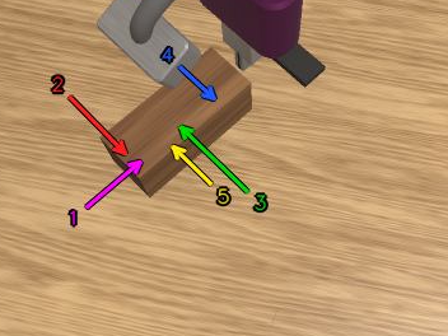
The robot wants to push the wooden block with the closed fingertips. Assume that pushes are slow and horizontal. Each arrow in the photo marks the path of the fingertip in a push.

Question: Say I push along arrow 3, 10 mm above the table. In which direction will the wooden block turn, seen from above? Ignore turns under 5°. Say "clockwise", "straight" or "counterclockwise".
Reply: straight
